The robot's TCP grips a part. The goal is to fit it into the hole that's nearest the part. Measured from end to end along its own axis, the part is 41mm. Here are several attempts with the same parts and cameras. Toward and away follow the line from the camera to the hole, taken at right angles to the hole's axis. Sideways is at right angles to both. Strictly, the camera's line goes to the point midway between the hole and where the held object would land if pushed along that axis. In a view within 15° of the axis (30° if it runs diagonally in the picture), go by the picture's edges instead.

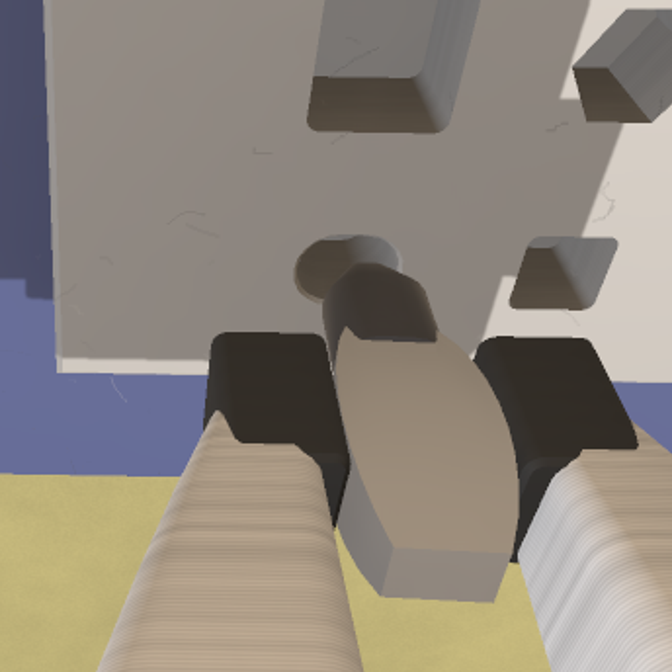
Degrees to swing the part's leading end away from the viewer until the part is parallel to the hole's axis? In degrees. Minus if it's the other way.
-5
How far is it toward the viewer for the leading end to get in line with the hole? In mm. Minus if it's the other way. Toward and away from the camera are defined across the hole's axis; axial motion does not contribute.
-7.3
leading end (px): (366, 276)
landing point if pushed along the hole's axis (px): (348, 215)

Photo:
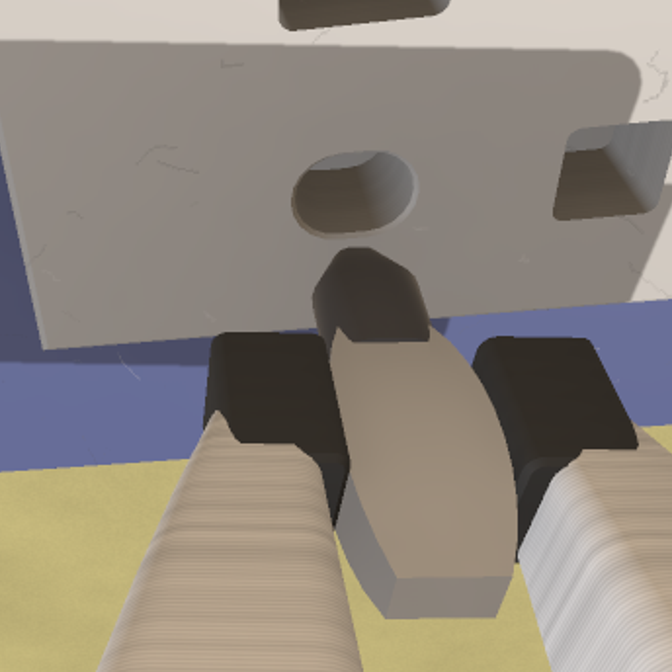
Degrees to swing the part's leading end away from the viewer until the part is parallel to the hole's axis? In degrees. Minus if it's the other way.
2
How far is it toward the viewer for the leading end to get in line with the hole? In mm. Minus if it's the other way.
5.5
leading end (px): (355, 260)
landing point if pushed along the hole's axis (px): (351, 245)
